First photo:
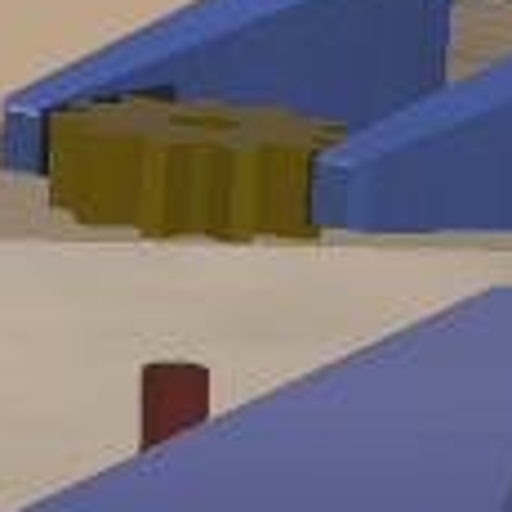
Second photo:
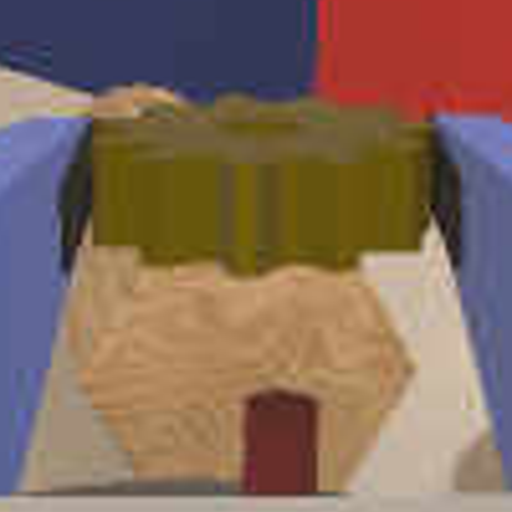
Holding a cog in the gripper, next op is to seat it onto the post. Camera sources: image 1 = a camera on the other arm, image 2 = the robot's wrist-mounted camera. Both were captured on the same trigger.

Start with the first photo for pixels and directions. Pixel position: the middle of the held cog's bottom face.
[200, 212]
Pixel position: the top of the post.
[175, 369]
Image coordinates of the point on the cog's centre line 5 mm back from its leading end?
[202, 165]
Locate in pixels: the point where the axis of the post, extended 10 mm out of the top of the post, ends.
[178, 277]
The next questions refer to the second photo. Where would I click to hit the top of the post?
[281, 403]
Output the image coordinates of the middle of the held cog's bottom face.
[262, 229]
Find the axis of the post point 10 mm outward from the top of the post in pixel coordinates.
[283, 303]
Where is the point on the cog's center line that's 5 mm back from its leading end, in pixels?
[261, 176]
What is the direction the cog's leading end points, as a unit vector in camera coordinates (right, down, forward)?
[0.00, 0.97, 0.25]
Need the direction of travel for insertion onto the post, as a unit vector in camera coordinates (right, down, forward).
[-0.02, 0.97, 0.25]
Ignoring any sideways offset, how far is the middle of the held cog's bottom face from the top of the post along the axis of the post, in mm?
17.2 mm
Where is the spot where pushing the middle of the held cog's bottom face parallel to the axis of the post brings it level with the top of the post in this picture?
[258, 403]
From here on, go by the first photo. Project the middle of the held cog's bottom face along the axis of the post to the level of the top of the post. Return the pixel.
[194, 371]
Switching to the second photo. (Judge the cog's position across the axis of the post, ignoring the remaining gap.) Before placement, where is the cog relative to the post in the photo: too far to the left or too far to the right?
It's too far to the left.
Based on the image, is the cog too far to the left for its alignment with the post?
Yes
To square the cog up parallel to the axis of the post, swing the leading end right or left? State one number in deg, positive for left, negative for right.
1
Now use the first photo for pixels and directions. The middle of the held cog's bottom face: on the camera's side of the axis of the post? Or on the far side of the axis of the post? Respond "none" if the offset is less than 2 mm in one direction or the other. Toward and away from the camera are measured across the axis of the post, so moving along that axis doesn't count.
none
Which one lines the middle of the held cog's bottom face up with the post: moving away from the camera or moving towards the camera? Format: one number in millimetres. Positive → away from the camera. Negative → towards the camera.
0.9
